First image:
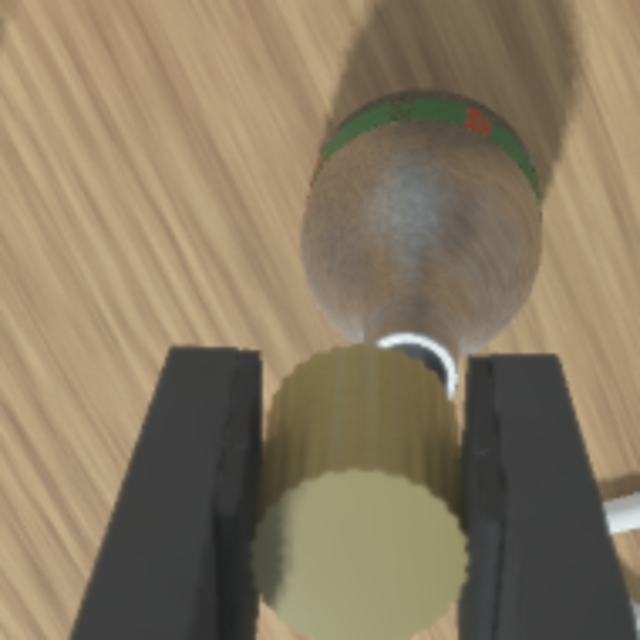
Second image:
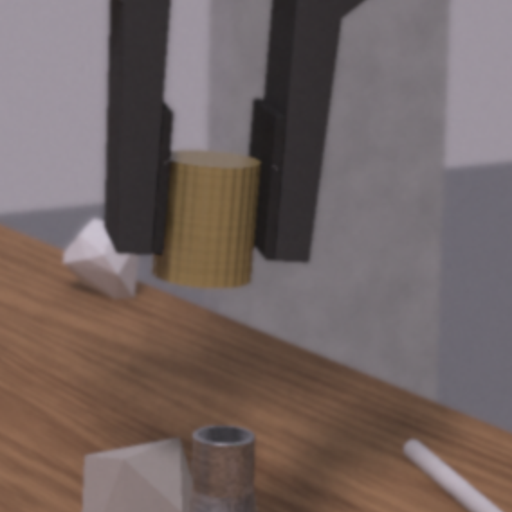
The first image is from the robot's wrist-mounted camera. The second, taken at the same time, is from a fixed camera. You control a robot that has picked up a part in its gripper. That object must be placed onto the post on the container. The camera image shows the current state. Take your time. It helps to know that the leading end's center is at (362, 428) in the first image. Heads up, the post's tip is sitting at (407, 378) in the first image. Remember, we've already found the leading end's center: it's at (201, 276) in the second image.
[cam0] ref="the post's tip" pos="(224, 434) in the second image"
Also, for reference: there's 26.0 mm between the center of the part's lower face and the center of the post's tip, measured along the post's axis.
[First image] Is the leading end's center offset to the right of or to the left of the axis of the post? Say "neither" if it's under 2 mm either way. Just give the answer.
Left
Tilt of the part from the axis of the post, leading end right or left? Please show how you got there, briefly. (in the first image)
Leading end at (362, 428)
20 mm back along its center line: (359, 554)
If it were straight, that would be at (344, 554)
The difference has a component of 15.0 px right
At about 12.44 px/mm, that's 15.0 / 12.44 = 1.2 mm
Its back end leans asin(1.2 / 20) = 3° that way, so its leading end points left
=> Left
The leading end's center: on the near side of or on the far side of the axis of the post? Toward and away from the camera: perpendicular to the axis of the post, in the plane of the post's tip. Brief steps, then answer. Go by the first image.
The first image: leading end at (362, 428), post at (407, 378)
The second image: leading end at (201, 276), post at (224, 434)
Let g be the gap along the axis, d the offset away from the first image's camera, and s the offset to the right in the first image
s ≈ -3.8 mm
In the first image it looks 5.0 mm out along the axis: 0.48 g + 0.88 d + 0.02 s = 5.0
In the second image it looks 27.3 mm out along the axis: 0.95 g - 0.31 d + 0.03 s = 27.3
Solving: g = 26.1 mm, d = -8.5 mm
=> Near side
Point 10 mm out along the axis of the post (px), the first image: (402, 425)
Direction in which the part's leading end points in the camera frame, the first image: [0.04, -0.49, 0.87]
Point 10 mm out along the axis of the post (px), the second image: (225, 378)
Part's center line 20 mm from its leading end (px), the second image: (210, 165)
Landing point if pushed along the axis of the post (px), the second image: (198, 419)
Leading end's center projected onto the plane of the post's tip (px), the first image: (380, 303)
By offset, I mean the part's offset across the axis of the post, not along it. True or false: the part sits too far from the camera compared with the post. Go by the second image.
True
